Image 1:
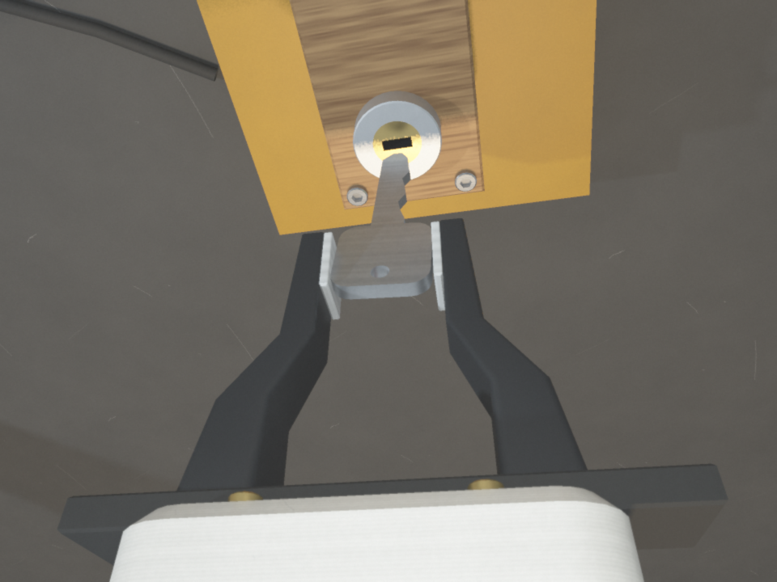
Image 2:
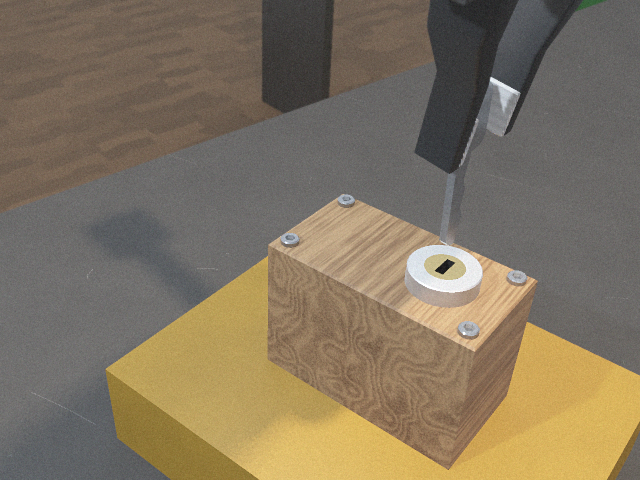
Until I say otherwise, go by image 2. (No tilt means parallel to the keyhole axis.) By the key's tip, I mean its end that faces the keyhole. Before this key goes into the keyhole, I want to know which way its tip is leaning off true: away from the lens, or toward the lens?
Away from the lens
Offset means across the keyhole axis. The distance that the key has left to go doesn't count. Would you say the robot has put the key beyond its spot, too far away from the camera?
Yes
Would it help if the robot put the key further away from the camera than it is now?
No
